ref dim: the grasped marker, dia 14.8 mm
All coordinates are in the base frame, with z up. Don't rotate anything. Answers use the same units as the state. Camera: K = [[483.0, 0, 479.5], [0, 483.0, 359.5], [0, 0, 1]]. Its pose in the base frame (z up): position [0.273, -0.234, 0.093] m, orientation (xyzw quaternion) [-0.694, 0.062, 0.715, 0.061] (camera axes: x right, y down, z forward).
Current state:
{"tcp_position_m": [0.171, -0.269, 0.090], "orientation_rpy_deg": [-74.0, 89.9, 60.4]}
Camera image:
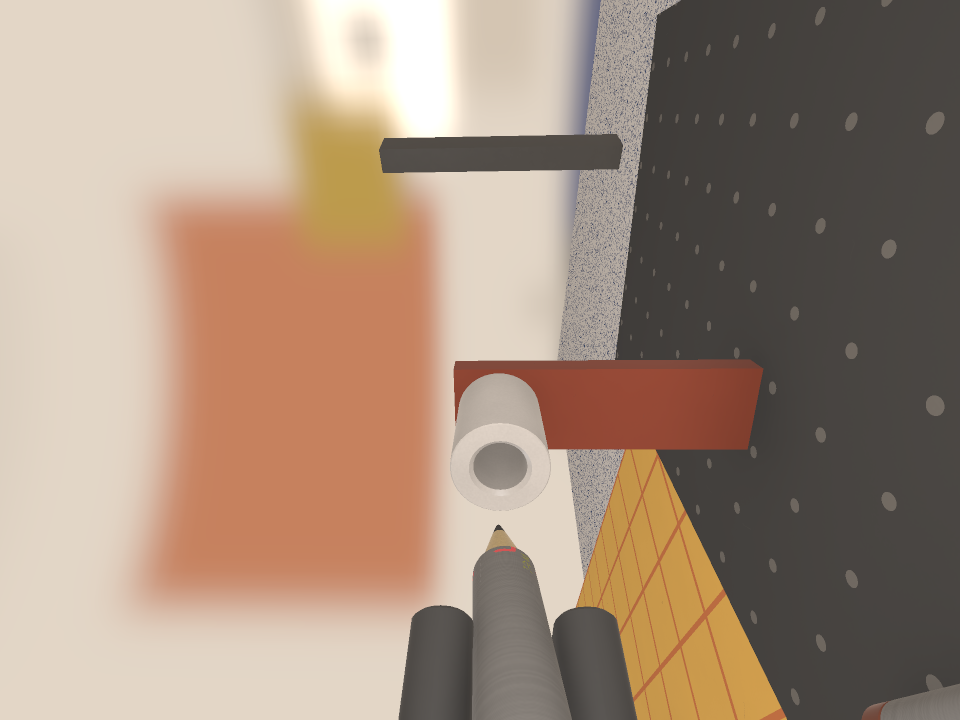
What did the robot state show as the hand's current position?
[0.171, -0.269, 0.090]
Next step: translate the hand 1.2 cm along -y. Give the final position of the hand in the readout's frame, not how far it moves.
[0.171, -0.281, 0.090]
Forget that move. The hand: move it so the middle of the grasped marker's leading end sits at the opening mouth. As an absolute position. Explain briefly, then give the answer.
Now at [0.171, -0.269, 0.090]
Move by [-0.018, 0.016, -0.001]
x: 0.171 - 0.018 = 0.153
y: -0.269 + 0.016 = -0.253
z: 0.090 - 0.001 = 0.089
Final answer: [0.153, -0.253, 0.089]
